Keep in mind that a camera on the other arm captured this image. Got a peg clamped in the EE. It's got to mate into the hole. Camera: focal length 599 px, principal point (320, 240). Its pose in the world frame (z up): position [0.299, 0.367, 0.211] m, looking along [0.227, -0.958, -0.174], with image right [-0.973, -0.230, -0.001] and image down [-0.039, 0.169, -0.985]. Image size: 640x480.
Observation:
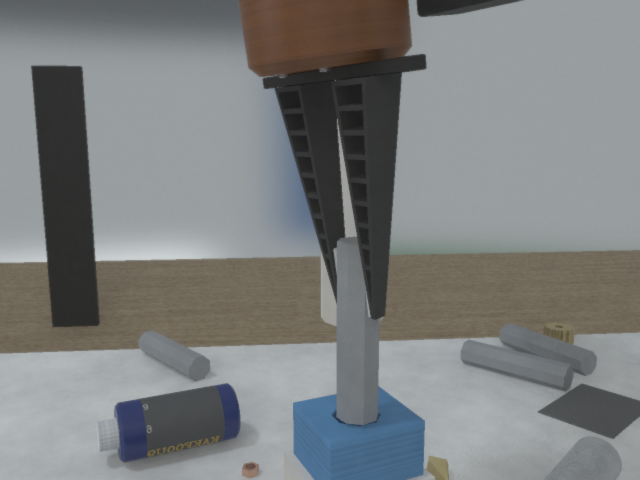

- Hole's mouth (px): (356, 414)
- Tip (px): (357, 415)
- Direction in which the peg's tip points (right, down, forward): [0.00, 0.99, 0.17]
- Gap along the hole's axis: 2 mm

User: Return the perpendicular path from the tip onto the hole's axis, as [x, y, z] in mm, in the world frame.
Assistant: [1.6, -5.7, 0.0]

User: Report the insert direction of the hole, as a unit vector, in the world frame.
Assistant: [0.00, 0.00, -1.00]

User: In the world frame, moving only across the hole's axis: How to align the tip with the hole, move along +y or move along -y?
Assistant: -y

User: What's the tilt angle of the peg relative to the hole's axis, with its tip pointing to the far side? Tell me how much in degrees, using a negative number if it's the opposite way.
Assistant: 0

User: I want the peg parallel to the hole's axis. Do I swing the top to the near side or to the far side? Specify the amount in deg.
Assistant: 0°

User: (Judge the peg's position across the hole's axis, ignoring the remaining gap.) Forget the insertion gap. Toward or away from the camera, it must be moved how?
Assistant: Away from the camera
